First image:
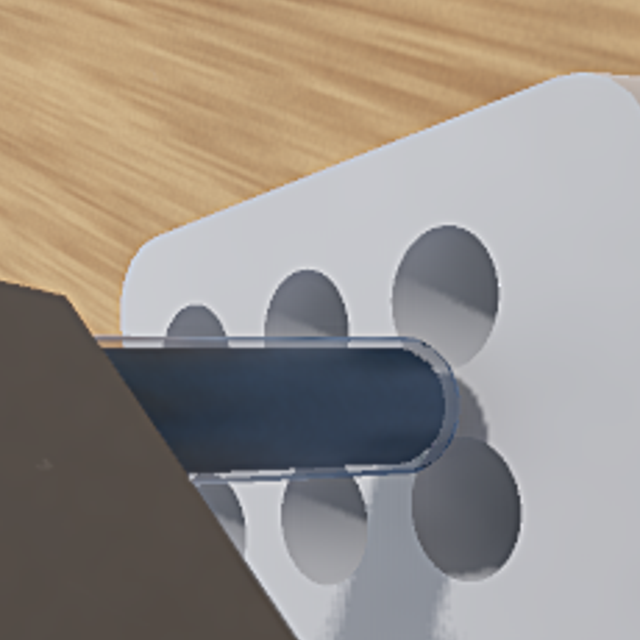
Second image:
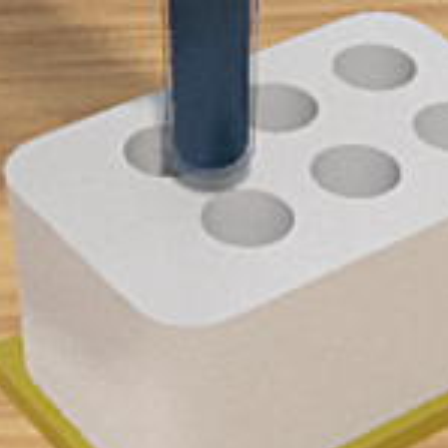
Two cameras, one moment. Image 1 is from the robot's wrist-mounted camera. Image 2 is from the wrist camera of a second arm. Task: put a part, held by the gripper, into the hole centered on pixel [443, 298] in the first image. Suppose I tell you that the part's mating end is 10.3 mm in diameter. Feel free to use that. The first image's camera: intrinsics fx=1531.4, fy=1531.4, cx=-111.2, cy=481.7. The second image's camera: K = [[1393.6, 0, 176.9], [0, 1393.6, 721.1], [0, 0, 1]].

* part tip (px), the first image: (412, 405)
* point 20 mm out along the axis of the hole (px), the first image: (229, 299)
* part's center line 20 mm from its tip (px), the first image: (201, 410)
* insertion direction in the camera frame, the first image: [0.91, -0.05, 0.41]
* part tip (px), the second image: (211, 154)
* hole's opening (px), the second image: (247, 217)
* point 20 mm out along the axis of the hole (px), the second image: (256, 52)
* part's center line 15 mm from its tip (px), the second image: (209, 32)
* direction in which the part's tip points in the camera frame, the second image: [0.03, 0.54, 0.84]
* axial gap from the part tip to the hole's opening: 4 mm
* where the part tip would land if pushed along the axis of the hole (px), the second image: (210, 182)
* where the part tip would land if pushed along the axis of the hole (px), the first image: (448, 404)

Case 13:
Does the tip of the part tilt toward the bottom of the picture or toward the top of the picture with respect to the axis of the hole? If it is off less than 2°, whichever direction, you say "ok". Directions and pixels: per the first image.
ok

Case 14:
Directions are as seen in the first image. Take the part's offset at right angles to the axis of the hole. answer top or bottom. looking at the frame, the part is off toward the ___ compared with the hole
bottom

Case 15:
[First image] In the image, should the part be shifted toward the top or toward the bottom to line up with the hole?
Toward the top

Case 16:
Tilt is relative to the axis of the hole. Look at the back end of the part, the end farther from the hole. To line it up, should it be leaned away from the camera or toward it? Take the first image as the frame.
Away

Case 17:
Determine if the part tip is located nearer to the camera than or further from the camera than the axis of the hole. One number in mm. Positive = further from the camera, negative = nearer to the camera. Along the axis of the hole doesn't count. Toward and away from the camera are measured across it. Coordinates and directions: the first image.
-1

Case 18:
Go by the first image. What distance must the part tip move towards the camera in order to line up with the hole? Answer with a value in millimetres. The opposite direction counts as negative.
-1

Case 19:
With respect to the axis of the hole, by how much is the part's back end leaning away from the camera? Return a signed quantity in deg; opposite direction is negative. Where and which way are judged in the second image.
-2.1

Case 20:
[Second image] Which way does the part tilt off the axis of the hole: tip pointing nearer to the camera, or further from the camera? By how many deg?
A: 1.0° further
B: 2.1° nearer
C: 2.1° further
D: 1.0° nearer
C
